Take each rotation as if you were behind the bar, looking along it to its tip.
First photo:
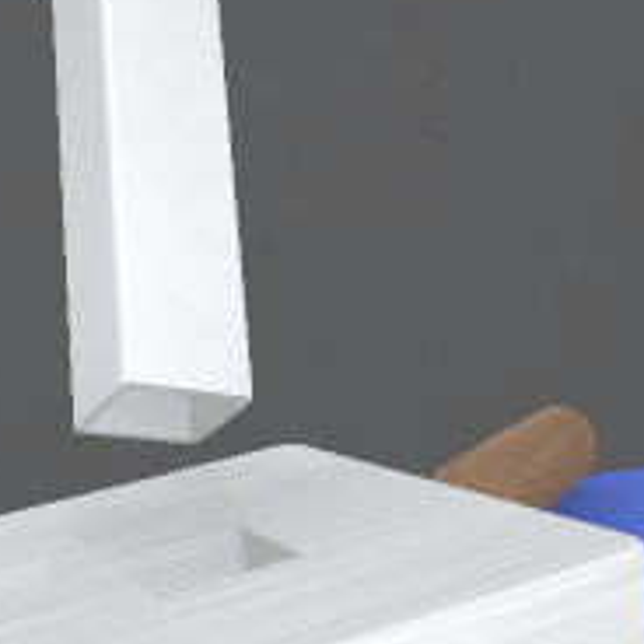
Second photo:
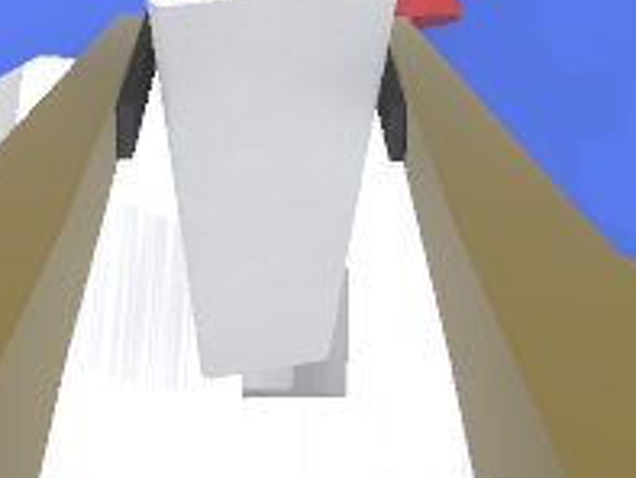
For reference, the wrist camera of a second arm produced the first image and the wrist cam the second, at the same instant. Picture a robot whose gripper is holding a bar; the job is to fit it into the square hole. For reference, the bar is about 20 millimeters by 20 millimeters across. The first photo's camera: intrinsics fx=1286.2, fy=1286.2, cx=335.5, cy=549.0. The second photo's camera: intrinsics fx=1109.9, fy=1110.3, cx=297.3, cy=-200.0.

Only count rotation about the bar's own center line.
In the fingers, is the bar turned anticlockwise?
Yes
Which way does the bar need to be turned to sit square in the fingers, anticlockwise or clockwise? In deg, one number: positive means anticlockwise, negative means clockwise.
-8.4
